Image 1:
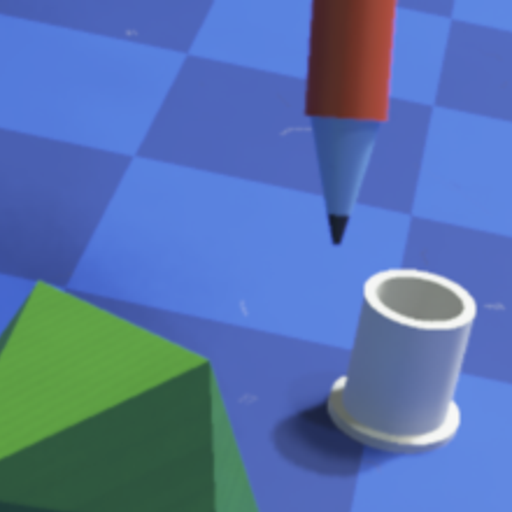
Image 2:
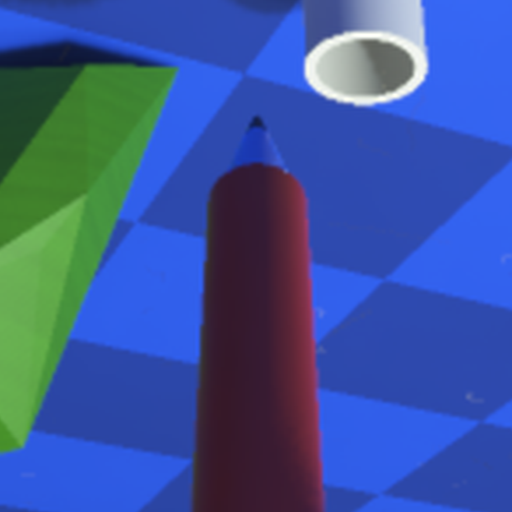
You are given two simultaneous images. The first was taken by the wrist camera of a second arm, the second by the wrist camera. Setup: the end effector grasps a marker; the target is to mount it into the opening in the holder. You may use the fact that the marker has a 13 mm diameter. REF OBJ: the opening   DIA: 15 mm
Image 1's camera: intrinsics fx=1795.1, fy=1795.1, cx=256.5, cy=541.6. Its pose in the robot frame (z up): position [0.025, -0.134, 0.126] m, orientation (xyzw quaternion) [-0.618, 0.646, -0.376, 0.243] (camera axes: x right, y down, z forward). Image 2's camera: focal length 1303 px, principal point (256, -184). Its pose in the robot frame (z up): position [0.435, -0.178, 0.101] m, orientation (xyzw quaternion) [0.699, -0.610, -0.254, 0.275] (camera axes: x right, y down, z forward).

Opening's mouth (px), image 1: (420, 298)
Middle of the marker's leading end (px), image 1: (336, 245)
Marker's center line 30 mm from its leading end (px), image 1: (350, 49)
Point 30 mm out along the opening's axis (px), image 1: (460, 129)
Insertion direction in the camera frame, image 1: [-0.15, 0.79, 0.60]
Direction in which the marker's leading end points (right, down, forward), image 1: [-0.06, 0.97, 0.25]
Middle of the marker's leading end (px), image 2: (257, 119)
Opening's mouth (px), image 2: (365, 68)
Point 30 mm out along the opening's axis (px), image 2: (374, 257)
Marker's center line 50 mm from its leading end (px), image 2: (257, 381)
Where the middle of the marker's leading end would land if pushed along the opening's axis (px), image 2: (258, 65)
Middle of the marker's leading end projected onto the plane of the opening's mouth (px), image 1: (326, 296)

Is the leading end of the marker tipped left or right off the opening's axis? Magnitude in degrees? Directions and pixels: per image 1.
Right, 8°

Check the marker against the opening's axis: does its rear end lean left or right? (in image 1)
Left

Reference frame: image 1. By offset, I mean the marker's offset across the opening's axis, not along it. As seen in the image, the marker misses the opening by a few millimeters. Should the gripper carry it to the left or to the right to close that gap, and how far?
To the right, 14.9 mm

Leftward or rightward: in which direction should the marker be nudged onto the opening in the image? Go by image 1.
Rightward

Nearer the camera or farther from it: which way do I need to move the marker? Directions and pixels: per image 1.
Farther from it.

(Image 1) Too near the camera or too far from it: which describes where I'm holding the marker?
Too near the camera.

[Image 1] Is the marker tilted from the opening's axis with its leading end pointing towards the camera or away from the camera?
Towards

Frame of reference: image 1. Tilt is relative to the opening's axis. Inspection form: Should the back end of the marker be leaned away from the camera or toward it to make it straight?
The back end should be leaned 22° toward the camera.

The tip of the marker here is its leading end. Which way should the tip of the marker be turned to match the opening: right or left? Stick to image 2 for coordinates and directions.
Right

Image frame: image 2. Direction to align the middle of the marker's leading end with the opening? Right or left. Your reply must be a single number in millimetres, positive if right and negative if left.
16.1

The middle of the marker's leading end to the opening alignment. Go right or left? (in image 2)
Right
